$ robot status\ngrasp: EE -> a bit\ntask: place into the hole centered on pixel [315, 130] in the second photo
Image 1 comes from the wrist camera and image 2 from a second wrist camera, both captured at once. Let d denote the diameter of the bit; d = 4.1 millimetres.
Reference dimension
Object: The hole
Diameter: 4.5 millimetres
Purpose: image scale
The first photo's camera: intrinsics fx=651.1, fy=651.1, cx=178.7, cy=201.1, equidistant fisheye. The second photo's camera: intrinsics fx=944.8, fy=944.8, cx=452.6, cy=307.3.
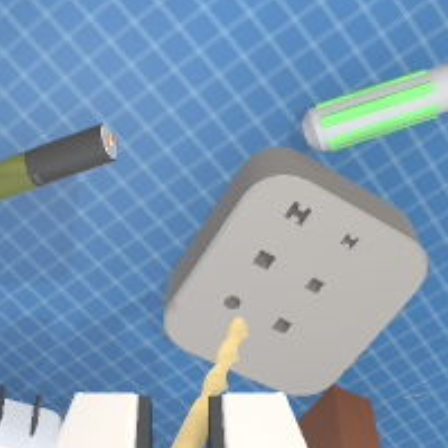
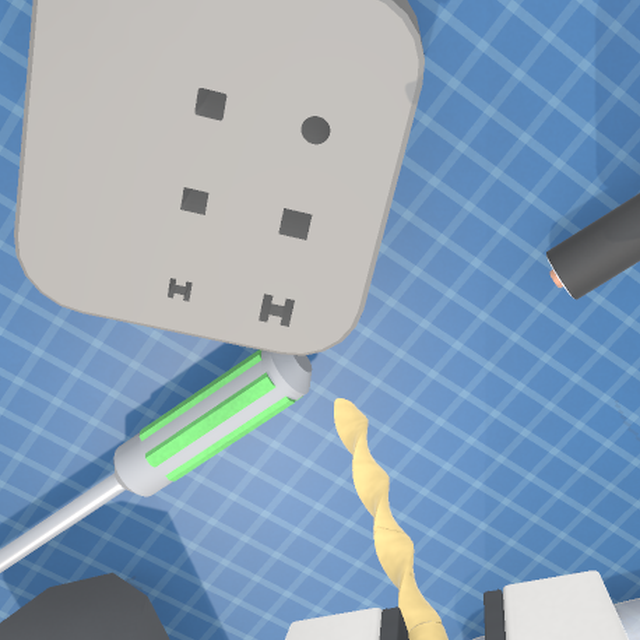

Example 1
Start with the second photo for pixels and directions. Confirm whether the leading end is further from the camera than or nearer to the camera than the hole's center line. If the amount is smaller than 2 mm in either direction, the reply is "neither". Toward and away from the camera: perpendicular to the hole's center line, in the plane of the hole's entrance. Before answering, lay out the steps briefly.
The second photo: leading end at (346, 406), hole at (315, 130)
The first photo: leading end at (241, 325), hole at (232, 302)
Let g be the gap along the axis, d the offset away from the second photo's camera, and s the offset to the right in the second photo
s ≈ 9.4 mm
In the second photo it looks 32.7 mm out along the axis: 0.28 g + 0.95 d - 0.11 s = 32.7
In the first photo it looks 4.5 mm out along the axis: 0.6 g - 0.72 d - 0.35 s = 4.5
Solving: g = 41.1 mm, d = 23.4 mm
So: further
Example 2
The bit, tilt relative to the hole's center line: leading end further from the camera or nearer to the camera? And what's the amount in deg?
7 degrees nearer
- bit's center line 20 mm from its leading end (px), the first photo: (220, 374)
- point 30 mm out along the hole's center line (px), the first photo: (232, 378)
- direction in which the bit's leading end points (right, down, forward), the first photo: [0.27, -0.25, 0.93]
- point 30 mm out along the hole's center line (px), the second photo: (299, 196)
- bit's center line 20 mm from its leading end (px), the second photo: (386, 522)
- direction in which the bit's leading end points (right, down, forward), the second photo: [-0.31, -0.57, 0.76]
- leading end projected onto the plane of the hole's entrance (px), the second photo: (355, 274)
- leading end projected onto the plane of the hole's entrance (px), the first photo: (239, 222)
